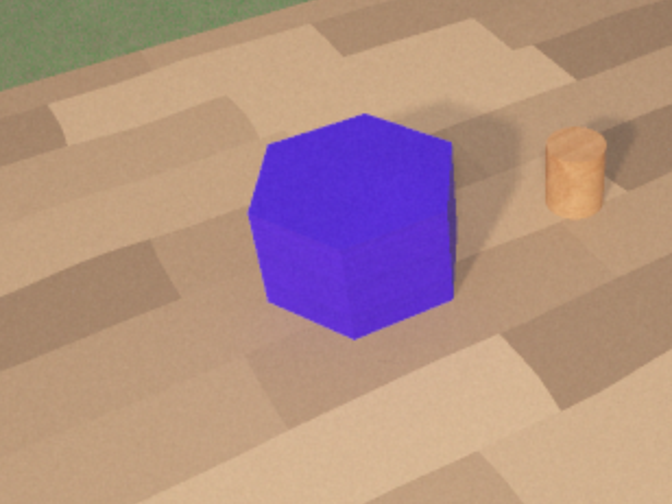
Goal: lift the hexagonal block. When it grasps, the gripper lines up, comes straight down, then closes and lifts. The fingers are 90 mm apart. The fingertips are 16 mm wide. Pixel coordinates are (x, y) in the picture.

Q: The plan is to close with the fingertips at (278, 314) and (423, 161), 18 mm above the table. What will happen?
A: It's held firmly, and lifts cleanly.
